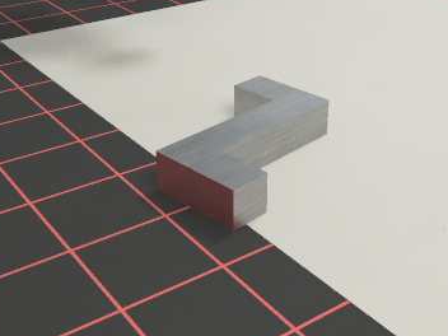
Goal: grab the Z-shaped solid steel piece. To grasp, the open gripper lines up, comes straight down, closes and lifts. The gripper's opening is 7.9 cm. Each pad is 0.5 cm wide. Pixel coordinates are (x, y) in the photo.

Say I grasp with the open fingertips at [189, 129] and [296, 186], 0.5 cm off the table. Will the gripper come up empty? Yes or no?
No
